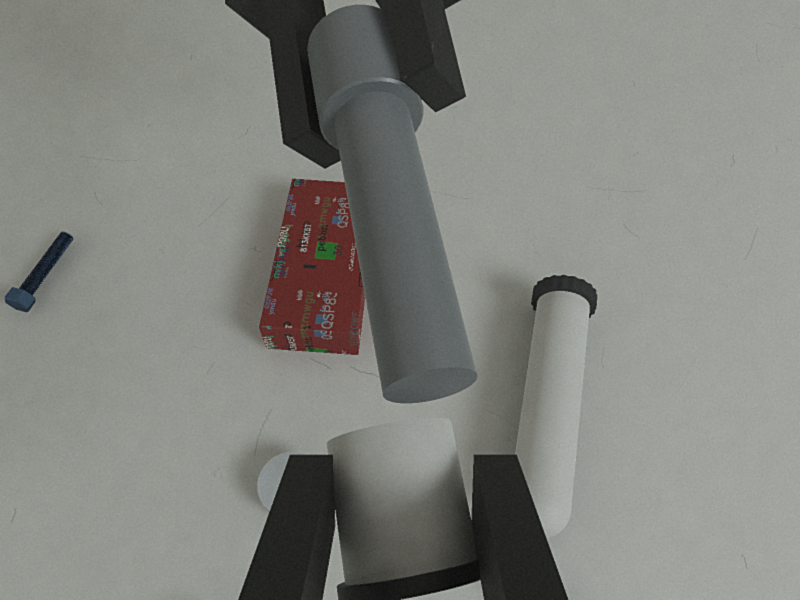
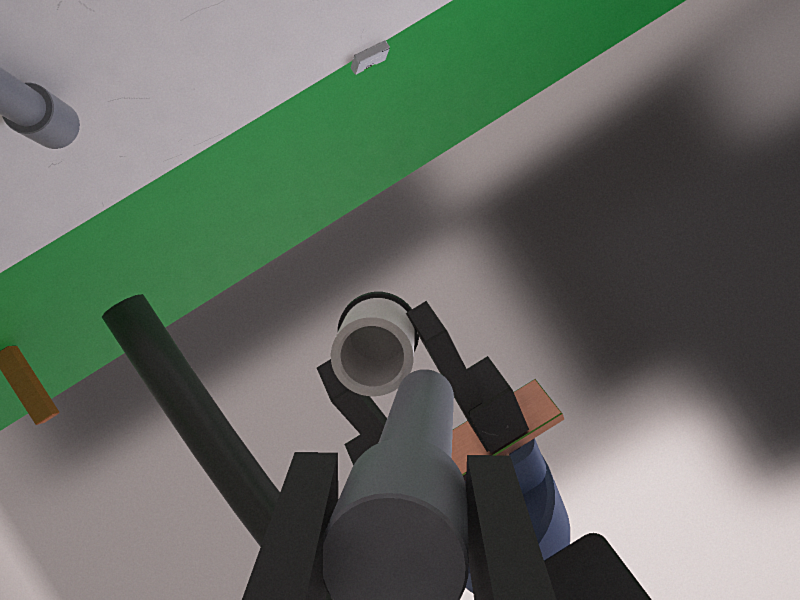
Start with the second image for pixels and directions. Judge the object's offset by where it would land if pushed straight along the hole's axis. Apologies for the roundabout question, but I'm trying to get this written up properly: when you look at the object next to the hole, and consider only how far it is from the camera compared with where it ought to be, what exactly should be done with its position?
Move it closer to the camera
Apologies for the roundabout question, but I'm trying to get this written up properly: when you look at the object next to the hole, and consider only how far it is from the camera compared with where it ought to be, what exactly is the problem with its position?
It's too far from the camera
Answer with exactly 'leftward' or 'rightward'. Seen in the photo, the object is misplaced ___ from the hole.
rightward
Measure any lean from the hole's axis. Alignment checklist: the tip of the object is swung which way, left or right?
right
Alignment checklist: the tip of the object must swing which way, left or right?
left
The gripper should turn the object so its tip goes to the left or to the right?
So the tip goes to the left.
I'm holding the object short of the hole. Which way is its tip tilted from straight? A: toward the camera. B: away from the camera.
B
